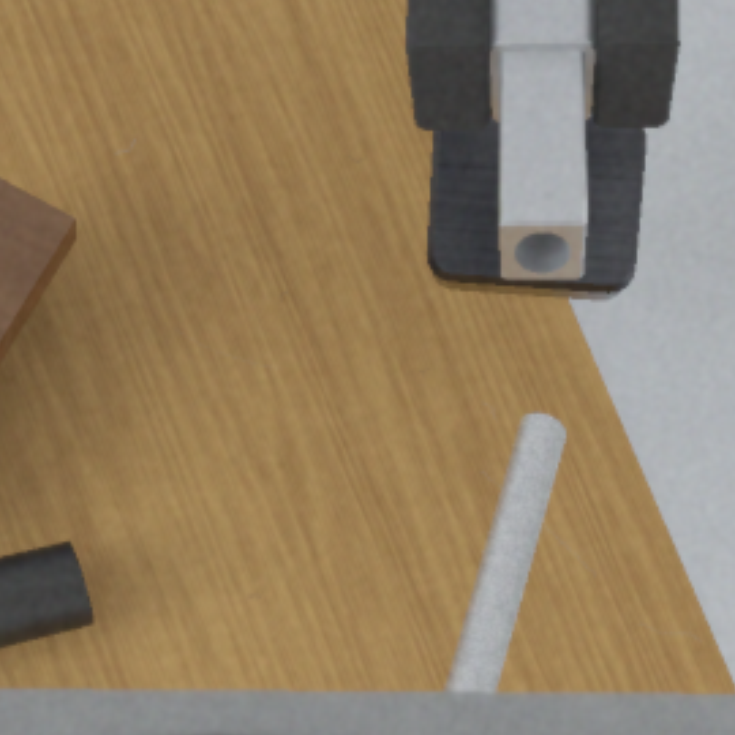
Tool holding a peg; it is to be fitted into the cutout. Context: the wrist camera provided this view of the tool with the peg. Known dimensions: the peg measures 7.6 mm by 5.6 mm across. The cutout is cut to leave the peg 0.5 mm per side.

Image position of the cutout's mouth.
(542, 253)

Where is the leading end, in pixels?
(543, 427)

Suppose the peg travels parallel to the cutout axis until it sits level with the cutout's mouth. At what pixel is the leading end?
(542, 270)

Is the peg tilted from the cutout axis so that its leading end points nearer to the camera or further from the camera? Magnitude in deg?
Further, 0.7°

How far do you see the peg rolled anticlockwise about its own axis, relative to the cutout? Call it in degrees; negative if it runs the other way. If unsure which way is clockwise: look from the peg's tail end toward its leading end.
1.6

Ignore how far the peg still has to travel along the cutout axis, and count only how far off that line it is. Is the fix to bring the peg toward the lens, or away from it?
Toward the lens, 3.8 mm.

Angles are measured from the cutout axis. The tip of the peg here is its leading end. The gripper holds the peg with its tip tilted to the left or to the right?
The tip is tilted to the right.
